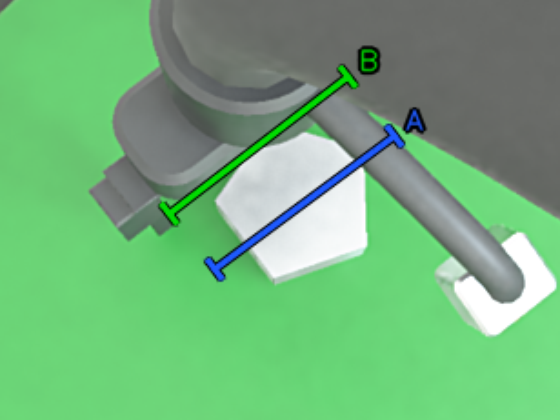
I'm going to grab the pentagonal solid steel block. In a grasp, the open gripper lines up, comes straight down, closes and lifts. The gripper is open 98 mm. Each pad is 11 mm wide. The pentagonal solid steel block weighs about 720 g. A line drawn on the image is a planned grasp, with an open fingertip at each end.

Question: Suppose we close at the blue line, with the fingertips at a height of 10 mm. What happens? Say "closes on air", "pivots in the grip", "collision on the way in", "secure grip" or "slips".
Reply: secure grip
